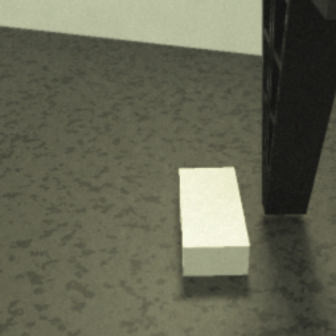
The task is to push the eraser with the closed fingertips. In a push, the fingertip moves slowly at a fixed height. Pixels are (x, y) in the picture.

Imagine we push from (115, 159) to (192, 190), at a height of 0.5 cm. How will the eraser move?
It slides, and turns clockwise by about 20° (seen from above).

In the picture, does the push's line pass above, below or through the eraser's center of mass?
Above it

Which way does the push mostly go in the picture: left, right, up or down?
right
